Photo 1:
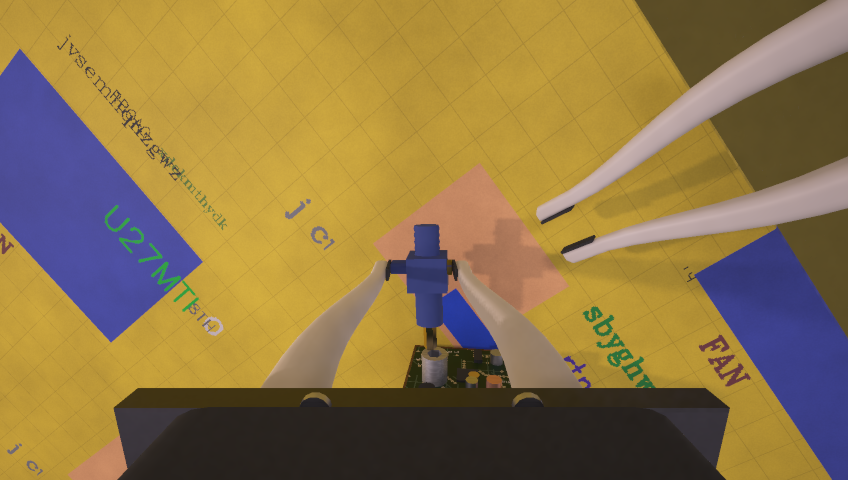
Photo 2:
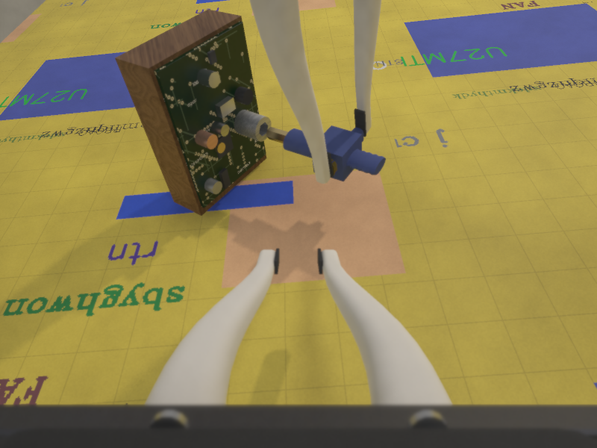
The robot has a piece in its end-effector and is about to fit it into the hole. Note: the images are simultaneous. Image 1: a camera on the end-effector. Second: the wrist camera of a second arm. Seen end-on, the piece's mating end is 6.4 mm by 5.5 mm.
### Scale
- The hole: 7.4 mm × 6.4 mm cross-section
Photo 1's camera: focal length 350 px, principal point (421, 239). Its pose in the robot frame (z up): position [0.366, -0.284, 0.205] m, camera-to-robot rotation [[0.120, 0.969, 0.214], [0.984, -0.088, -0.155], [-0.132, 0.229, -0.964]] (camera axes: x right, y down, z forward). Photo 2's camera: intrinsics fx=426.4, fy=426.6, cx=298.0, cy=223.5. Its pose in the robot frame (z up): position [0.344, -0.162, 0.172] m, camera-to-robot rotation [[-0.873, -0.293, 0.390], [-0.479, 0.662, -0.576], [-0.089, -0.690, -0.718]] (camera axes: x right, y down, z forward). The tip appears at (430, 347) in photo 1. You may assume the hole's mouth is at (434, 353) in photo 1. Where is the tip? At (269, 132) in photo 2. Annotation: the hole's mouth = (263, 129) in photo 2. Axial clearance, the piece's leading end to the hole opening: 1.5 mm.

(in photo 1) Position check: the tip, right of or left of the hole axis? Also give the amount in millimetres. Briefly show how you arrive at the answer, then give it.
Tip at (430, 347), hole at (434, 353)
Gap along the axis ≈ 1.5 mm
Pushed straight in, it lands at (430, 349)
Its miss has a component of 4.0 px left
Scale that way ≈ 2.03 px/mm
Offset = 4.0 / 2.03 = 2.0 mm
Final answer: 2.0 mm left
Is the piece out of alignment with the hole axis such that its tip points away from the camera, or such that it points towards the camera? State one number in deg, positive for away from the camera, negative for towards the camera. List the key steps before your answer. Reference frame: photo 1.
Tip at (430, 347)
50 mm back along its center line: (427, 250)
If it were straight, that would be at (430, 249)
The difference has a component of 0.4 px towards the camera
At about 0.56 px/mm, that's 0.4 / 0.56 = 0.7 mm
Its rear end leans asin(0.7 / 50) = 1° that way, so its tip points away from the camera
Final answer: 1
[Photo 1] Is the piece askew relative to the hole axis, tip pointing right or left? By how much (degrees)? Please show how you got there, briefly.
Tip at (430, 347)
50 mm back along its center line: (427, 250)
If it were straight, that would be at (430, 249)
The difference has a component of 3.1 px left
At about 2.16 px/mm, that's 3.1 / 2.16 = 1.4 mm
Its rear end leans asin(1.4 / 50) = 2° that way, so its tip points right
Final answer: 2° right
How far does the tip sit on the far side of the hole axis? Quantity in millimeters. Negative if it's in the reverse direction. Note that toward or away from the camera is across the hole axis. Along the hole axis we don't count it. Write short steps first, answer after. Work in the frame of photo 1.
Photo 1: tip at (430, 347), hole at (434, 353)
Photo 2: tip at (269, 132), hole at (263, 129)
Let g be the gap along the axis, d the offset away from photo 1's camera, and s the offset to the right in photo 1
s ≈ -2.0 mm
In photo 1 it looks 3.0 mm out along the axis: 0.85 g + 0.52 d = 3.0
In photo 2 it looks 0.8 mm across the axis (down is positive): 0.67 d + 0.74 s = 0.8
Solving: g = 1.4 mm, d = 3.4 mm
Final answer: 3.4
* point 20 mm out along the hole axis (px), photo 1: (434, 315)
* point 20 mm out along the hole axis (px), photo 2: (295, 140)
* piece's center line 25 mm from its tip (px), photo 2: (310, 145)
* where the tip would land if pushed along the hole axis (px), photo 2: (267, 132)
